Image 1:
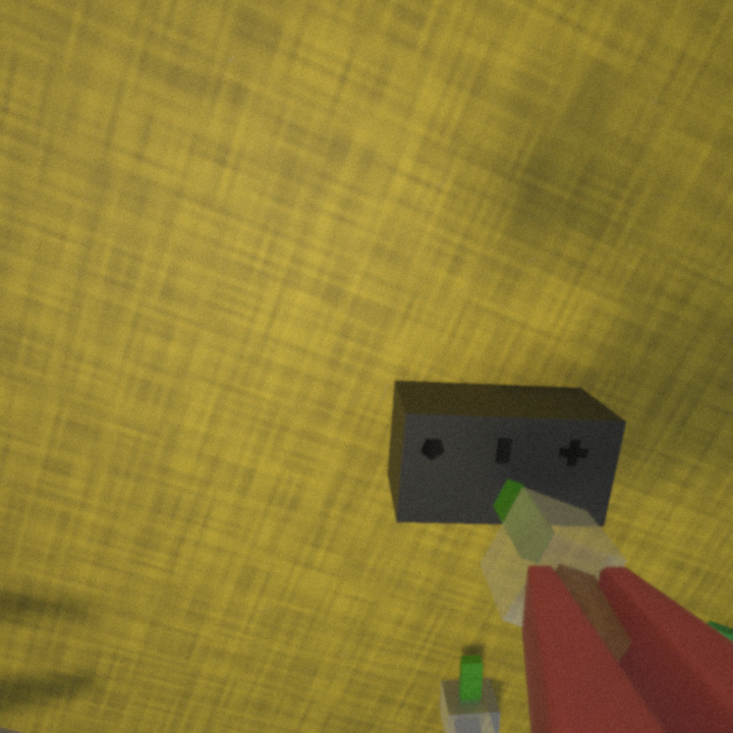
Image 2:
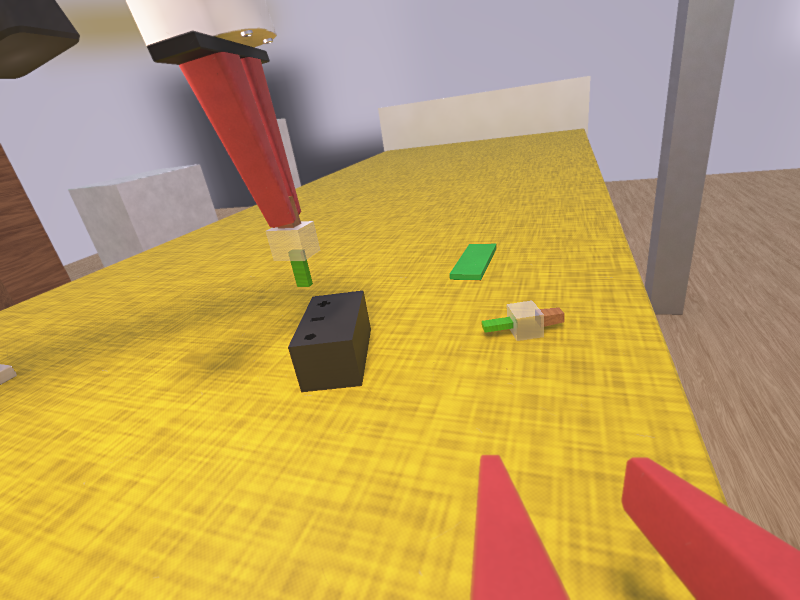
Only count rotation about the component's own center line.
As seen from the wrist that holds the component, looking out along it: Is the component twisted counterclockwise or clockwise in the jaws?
clockwise

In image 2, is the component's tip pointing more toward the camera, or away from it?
away

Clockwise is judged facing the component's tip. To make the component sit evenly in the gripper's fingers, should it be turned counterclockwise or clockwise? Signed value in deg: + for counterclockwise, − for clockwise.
-21

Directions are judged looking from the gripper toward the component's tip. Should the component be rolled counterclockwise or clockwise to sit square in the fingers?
counterclockwise
